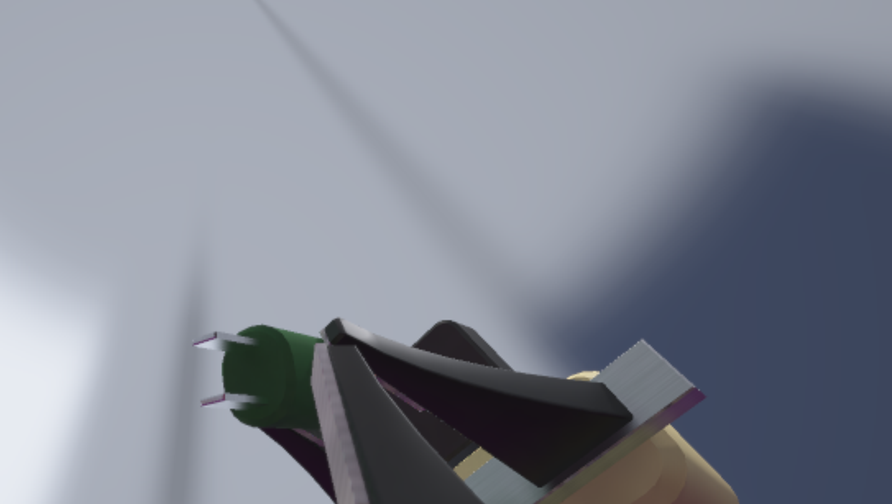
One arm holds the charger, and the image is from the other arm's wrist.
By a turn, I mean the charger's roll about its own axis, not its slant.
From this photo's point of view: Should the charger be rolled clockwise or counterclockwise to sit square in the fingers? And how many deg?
Counterclockwise, 29.1°
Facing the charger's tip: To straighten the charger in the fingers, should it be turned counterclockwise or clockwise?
Counterclockwise
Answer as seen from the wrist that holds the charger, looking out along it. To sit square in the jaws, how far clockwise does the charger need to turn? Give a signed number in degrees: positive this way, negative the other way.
29.1
